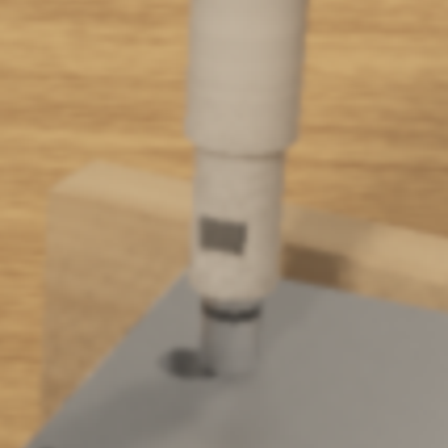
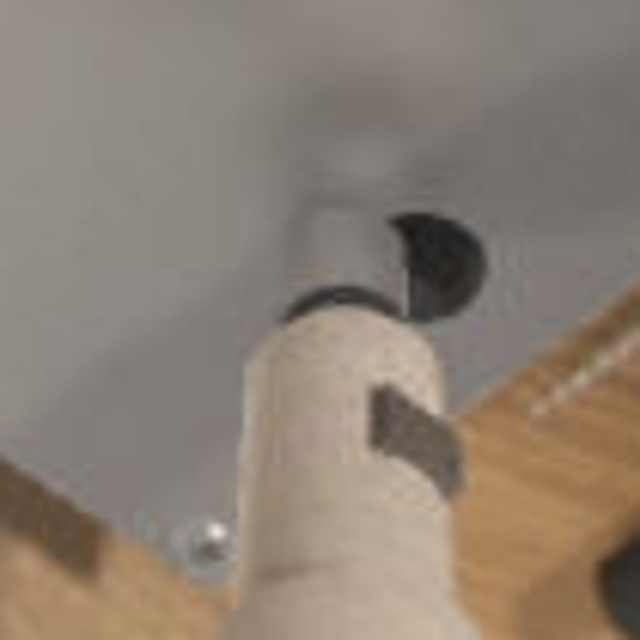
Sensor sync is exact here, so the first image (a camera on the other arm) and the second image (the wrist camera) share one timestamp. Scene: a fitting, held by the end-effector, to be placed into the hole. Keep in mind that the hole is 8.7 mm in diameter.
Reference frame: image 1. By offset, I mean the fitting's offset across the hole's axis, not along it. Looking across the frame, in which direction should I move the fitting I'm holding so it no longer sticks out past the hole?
To the left.
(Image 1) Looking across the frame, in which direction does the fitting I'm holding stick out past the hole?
To the right.
